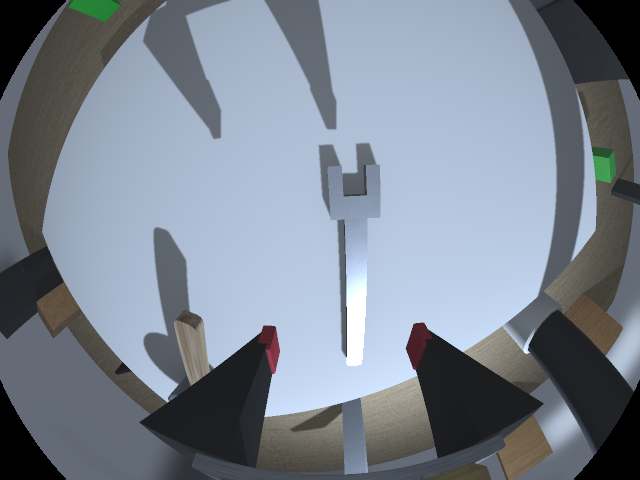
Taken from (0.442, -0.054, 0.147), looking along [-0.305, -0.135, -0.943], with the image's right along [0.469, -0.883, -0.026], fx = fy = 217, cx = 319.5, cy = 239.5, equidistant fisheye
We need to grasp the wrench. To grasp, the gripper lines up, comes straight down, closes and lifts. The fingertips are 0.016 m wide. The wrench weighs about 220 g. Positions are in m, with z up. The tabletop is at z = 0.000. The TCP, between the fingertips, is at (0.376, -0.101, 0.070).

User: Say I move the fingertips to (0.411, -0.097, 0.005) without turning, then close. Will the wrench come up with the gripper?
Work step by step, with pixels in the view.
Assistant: Open fingertips: (310, 236) and (404, 236)
Their height above the table: 0.005 m
Way in: clear.
The fingers overlap it by 0.004 m from their tips.
Width at the pads: 0.015 m
Once gripped, the pads press on it head-on.
Weight: about 220 g
Center of mass: (355, 279), 0.034 m horizontally from the middle of where it's gripped
The pads can hold that.
Answer: Yes
